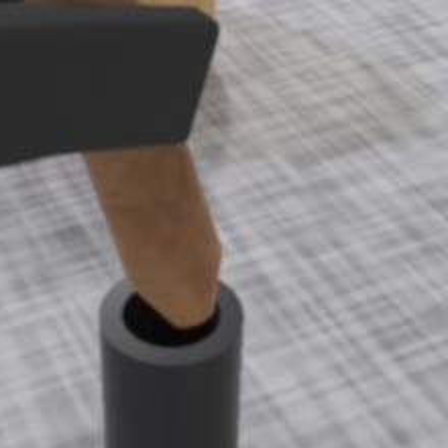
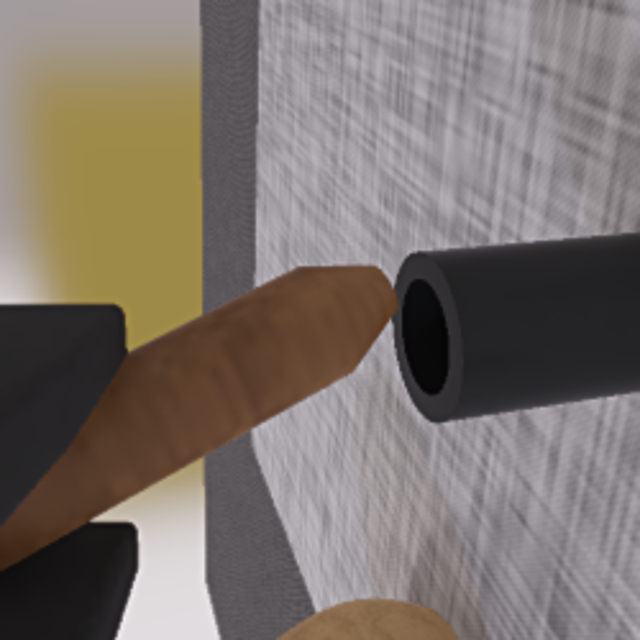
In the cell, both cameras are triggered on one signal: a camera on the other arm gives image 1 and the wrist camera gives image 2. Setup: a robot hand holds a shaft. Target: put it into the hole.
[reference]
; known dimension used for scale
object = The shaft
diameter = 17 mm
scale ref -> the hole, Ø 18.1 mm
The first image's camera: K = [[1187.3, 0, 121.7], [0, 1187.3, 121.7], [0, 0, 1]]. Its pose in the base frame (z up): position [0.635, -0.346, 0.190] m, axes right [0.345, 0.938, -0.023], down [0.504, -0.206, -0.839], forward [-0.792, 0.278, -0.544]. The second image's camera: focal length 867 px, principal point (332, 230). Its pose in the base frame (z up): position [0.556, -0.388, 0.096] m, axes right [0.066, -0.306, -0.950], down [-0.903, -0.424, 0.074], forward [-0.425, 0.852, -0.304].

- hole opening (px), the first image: (171, 313)
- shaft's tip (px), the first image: (192, 313)
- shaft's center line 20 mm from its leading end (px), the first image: (156, 213)
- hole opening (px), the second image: (424, 336)
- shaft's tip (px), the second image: (383, 288)
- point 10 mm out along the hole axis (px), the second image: (363, 344)
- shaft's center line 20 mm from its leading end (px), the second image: (264, 351)
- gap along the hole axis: 7.6 mm
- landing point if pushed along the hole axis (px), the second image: (430, 283)
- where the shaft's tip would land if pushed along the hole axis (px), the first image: (191, 346)
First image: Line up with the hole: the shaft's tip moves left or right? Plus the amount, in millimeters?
3.7 mm left
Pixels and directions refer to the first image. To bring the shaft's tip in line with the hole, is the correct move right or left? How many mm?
3.7 mm left
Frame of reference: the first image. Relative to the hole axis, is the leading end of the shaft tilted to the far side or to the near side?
near side
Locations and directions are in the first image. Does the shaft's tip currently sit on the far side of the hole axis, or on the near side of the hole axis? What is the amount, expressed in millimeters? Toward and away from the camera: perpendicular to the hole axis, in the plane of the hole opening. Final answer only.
8.5 mm to the near side
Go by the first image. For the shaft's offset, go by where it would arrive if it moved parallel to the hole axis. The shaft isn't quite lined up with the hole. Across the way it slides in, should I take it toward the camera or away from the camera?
away
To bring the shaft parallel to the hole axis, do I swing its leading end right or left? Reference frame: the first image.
left
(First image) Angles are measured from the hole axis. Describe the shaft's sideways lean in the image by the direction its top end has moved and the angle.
Left, 18°
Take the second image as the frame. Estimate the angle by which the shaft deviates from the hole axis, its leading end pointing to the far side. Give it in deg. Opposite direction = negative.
+1
